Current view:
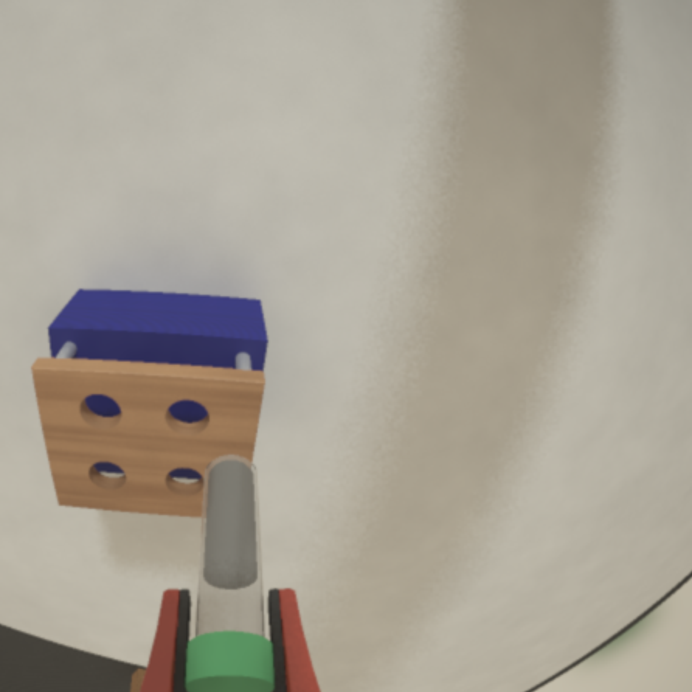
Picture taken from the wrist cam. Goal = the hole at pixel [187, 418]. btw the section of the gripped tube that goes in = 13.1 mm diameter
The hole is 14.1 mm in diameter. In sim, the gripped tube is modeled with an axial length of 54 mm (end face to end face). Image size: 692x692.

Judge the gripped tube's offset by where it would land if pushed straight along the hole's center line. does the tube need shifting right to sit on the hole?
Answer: no

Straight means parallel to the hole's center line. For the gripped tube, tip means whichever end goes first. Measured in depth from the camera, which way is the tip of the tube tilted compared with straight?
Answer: Toward the camera

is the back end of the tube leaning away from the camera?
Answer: yes

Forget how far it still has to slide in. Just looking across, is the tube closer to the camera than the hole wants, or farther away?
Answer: closer

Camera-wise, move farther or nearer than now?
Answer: Farther

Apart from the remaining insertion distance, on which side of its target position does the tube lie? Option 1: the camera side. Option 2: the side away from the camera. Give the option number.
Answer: 1
